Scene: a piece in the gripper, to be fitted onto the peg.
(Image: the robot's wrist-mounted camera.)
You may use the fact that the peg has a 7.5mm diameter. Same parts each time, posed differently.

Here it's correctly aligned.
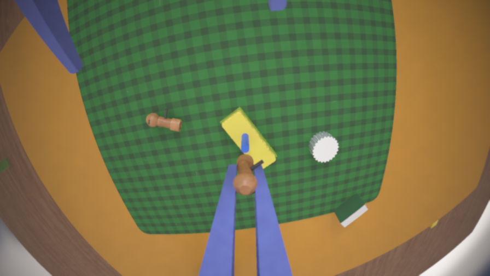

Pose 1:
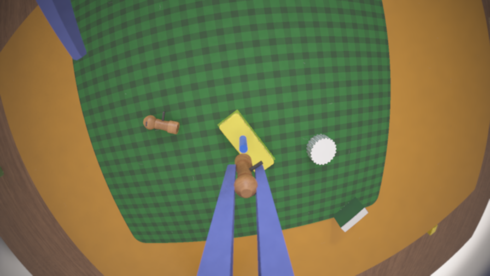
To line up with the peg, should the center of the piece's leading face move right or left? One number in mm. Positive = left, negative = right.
-0.7
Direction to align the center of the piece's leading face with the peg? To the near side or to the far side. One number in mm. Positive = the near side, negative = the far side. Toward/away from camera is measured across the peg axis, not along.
+1.5
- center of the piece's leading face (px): [243, 160]
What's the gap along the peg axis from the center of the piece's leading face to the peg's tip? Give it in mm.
Can't tell exactly from this far: probably 10 to 28 mm. A closer look would settle it.

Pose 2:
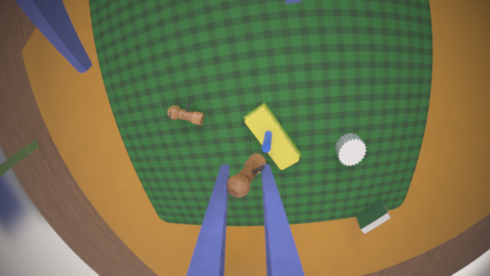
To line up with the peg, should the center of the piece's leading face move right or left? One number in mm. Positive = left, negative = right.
-4.7
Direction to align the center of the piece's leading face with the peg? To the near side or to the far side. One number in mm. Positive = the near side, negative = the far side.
+2.0
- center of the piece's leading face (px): [258, 160]
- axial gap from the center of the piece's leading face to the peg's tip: 18.9 mm

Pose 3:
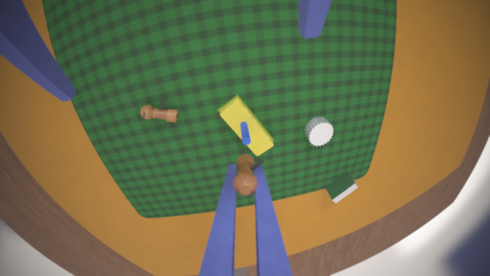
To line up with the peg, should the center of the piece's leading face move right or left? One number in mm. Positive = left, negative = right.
-3.8
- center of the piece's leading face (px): [245, 161]
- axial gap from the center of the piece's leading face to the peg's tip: 29.3 mm

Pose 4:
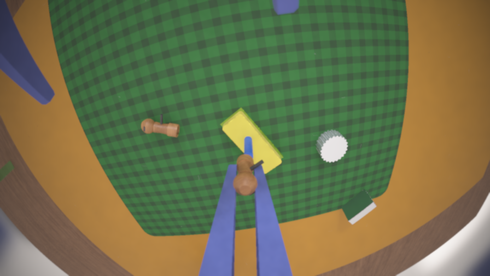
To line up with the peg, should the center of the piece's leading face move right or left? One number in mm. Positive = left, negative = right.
-2.7
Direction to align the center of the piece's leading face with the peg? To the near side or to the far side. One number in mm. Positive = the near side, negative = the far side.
-1.3
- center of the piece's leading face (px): [245, 161]
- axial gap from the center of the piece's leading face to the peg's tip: 9.6 mm

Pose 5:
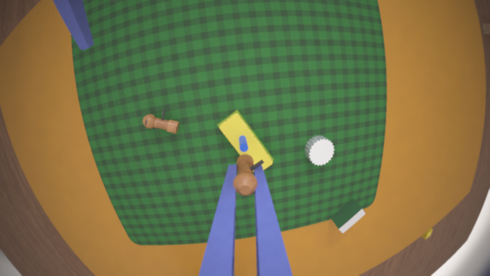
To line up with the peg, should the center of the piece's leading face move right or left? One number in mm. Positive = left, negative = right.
-0.8
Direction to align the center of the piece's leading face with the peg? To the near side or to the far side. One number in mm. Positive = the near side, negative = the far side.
+3.6
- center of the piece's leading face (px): [245, 161]
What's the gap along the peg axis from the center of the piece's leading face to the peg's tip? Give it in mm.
Can't tell exactly from this far: probably 11 to 29 mm. A closer look would settle it.
